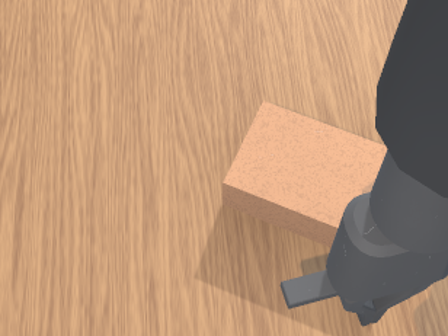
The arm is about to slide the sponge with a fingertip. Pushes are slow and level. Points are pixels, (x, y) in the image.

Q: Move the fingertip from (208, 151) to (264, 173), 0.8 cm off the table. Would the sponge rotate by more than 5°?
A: No.
